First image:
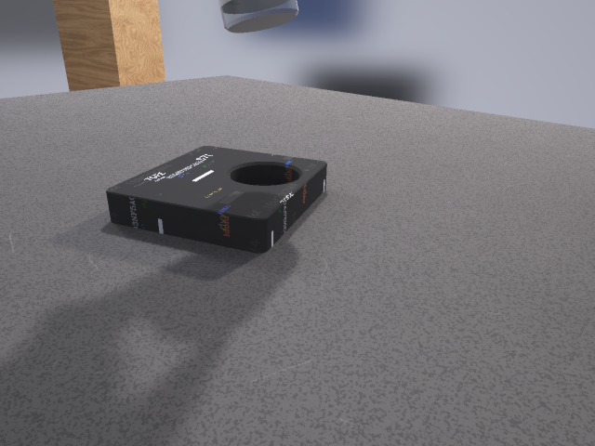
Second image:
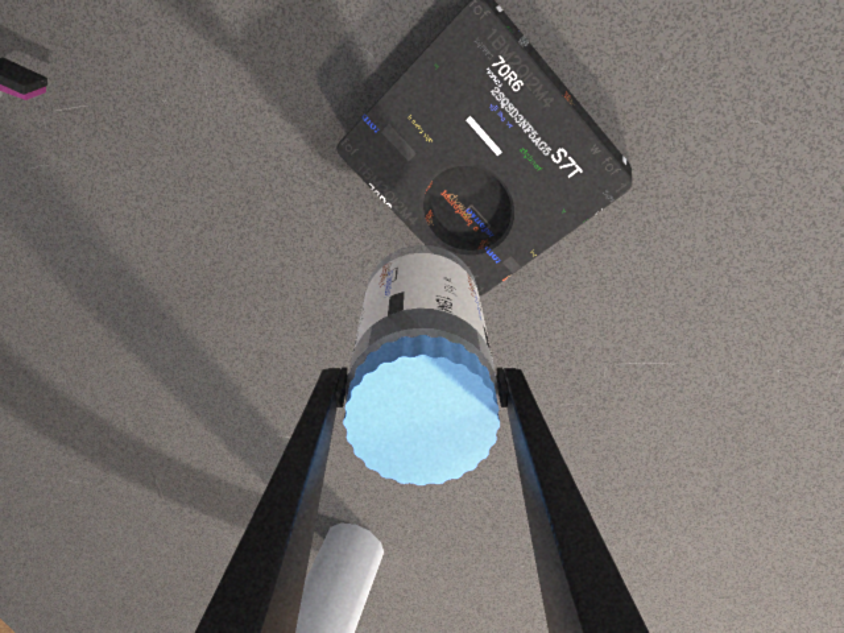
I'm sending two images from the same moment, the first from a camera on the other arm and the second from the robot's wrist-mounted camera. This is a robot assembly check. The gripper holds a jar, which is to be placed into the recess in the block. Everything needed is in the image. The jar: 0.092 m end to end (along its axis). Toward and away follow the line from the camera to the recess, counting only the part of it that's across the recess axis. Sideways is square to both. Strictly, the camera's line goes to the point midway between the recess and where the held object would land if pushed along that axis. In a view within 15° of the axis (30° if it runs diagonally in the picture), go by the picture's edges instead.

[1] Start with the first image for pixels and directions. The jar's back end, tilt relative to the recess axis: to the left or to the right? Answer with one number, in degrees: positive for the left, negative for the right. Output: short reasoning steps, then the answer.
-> Leading end at (262, 23)
10 mm back along its center line: (258, 6)
If it were straight, that would be at (262, 5)
The difference has a component of 3.5 px to the left
At about 1.66 px/mm, that's 3.5 / 1.66 = 2.1 mm
Its back end leans asin(2.1 / 10) = 12° that way, so its leading end points to the right
So: 12
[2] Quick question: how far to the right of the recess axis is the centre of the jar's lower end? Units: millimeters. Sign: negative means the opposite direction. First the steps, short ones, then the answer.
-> Leading end at (262, 23), recess at (264, 172)
Gap along the axis ≈ 95.4 mm
Pushed straight in, it lands at (263, 172)
Its miss has a component of 1.2 px to the left
Scale that way ≈ 1.43 px/mm
Offset = 1.2 / 1.43 = 0.8 mm
So: -0.8
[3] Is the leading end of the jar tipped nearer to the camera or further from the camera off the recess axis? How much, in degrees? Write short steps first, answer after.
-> If it were straight, the jar would be seen about 89° from end-on
It's seen about 101° from end-on
Its back end leans 101 - 89 = 12° further from the camera, so its leading end points nearer to the camera
So: nearer, 12°
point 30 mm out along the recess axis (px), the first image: (264, 130)
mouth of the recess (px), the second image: (465, 211)
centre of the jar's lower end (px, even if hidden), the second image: (421, 296)
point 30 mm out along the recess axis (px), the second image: (453, 233)
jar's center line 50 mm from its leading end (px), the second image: (421, 353)
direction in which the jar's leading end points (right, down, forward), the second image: [0.00, -0.42, 0.91]
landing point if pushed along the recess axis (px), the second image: (467, 210)
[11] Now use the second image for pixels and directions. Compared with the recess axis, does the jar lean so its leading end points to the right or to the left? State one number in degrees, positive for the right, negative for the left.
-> -11
